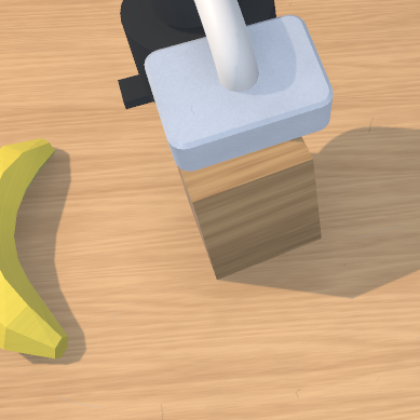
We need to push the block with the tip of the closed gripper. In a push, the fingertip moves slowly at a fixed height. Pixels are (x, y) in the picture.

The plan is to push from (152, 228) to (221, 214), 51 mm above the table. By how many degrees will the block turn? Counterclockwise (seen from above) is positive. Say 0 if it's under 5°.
25
